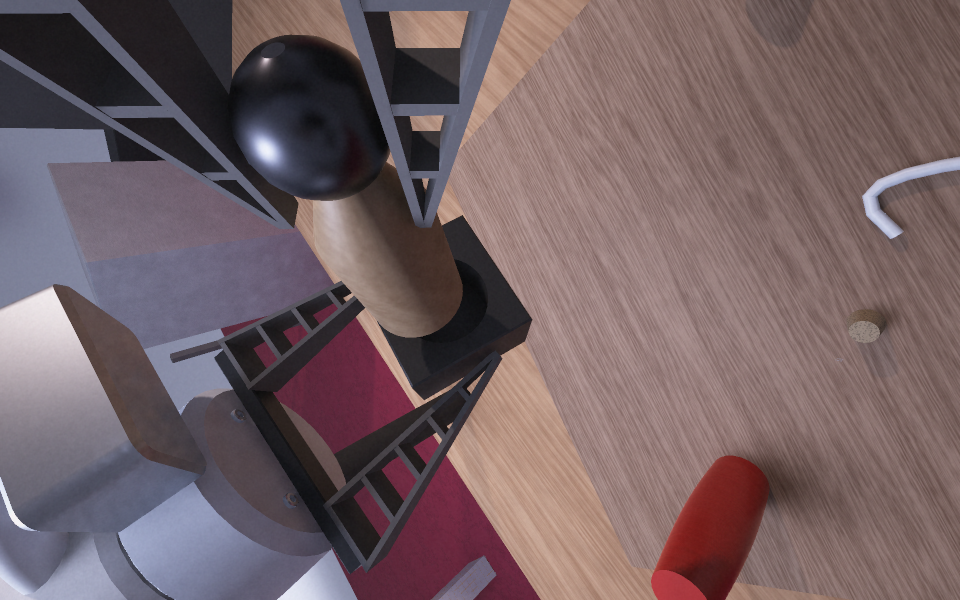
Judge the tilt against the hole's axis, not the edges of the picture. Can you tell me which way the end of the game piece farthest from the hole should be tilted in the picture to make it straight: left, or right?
Right
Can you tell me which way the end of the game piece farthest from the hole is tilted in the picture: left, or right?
Left
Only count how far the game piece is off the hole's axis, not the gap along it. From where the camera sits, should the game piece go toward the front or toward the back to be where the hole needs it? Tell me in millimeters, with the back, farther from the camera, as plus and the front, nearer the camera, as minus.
+1.9 mm
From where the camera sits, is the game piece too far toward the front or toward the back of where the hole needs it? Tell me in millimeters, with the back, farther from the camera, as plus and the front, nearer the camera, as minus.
-1.9 mm
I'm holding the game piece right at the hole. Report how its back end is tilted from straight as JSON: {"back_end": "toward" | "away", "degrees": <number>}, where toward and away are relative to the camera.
{"back_end": "away", "degrees": 7}
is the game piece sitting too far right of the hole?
no
